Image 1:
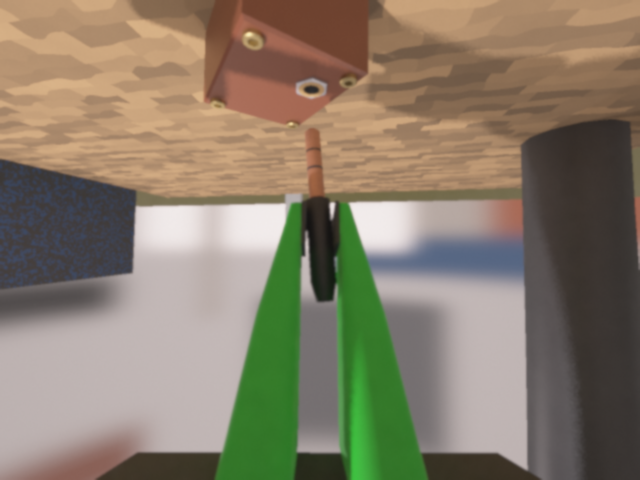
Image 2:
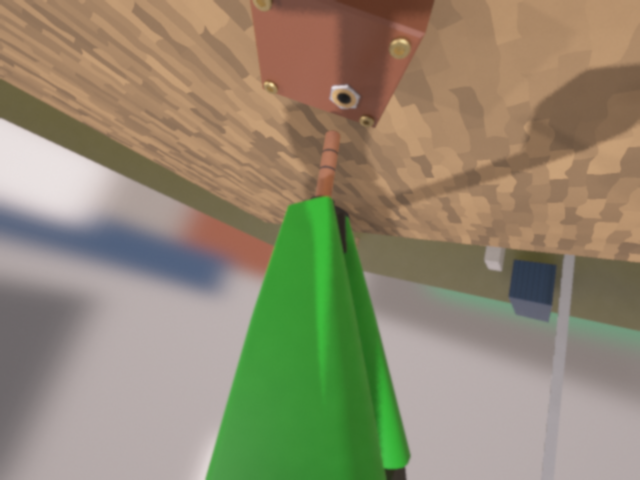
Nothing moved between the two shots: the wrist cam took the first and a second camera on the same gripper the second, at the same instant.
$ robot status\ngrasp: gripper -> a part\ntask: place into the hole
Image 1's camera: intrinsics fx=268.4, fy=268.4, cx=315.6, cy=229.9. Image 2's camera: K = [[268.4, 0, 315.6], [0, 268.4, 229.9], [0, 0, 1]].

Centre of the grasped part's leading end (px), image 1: (312, 130)
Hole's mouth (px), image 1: (311, 89)
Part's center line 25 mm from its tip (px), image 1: (316, 188)
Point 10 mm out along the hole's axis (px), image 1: (311, 113)
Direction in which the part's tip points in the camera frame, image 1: [-0.07, -0.98, 0.18]
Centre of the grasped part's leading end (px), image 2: (333, 133)
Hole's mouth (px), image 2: (344, 98)
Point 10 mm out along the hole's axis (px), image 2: (337, 117)
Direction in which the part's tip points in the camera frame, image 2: [0.16, -0.96, 0.22]
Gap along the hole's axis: 17.8 mm
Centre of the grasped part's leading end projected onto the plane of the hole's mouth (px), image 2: (345, 99)
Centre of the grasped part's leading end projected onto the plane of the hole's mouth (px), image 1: (312, 89)

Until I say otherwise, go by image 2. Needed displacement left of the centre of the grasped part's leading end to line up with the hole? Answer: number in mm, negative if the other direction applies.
0.7

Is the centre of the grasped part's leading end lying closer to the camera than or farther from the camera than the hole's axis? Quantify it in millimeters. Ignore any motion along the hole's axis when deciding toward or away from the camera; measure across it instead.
0.1 mm farther

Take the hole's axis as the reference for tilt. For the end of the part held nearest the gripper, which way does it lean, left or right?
right

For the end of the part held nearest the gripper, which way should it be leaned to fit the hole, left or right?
left
